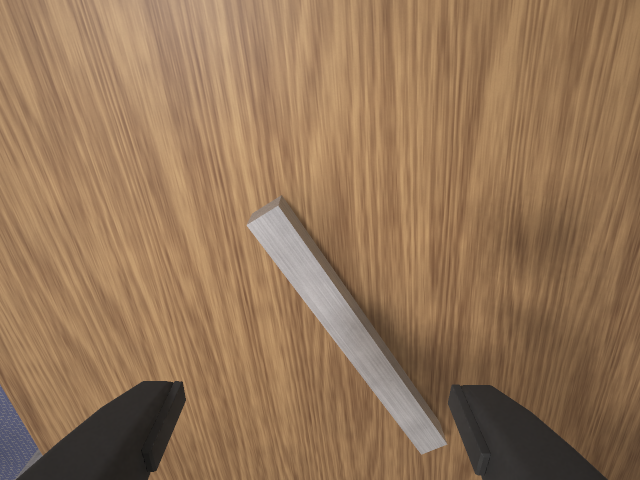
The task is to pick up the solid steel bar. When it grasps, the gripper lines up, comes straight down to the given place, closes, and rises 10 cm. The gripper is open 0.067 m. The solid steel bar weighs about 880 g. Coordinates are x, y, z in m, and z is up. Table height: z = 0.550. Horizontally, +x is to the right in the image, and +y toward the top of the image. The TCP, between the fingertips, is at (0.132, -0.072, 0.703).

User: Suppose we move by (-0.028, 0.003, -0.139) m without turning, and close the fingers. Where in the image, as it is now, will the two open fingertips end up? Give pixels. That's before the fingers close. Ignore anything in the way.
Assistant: (217, 204) and (329, 205)

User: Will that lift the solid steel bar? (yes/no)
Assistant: no

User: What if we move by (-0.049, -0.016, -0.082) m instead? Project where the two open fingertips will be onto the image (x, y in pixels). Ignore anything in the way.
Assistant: (146, 280) and (287, 282)

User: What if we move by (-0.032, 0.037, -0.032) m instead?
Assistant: (93, 210) and (322, 213)

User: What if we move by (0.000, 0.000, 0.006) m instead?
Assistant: (177, 408) and (456, 411)

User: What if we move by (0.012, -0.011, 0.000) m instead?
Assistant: (237, 420) and (488, 423)
